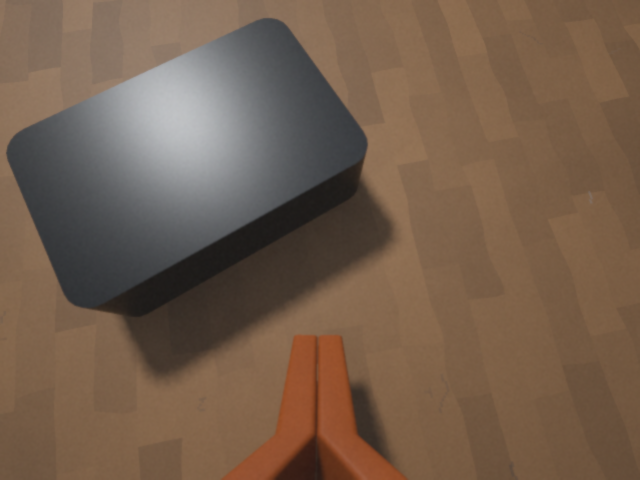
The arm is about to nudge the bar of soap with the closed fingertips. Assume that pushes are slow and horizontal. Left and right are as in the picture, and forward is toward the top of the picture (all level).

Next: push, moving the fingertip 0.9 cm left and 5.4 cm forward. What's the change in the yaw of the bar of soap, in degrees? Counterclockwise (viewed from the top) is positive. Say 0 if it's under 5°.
21

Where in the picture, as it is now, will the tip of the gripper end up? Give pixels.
(289, 179)

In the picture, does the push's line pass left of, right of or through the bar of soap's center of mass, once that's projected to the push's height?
Right of it
